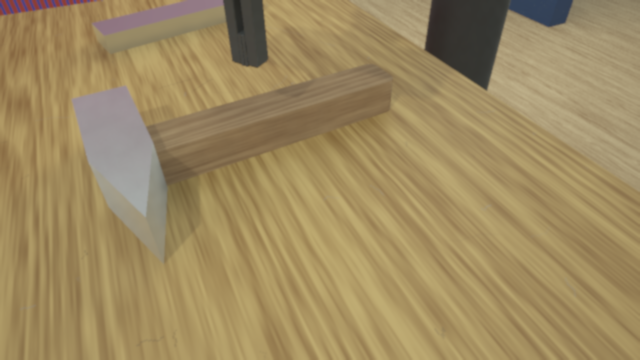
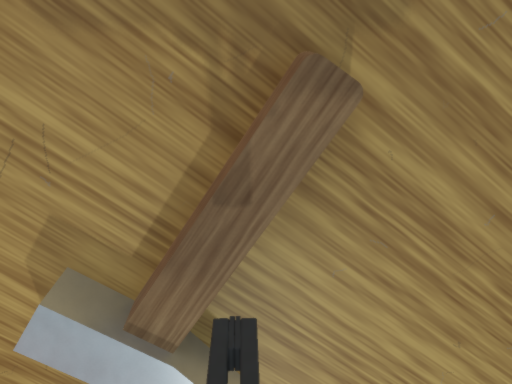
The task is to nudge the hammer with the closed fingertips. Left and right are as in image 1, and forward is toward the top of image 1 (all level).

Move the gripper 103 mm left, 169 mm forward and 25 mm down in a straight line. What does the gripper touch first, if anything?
Nothing
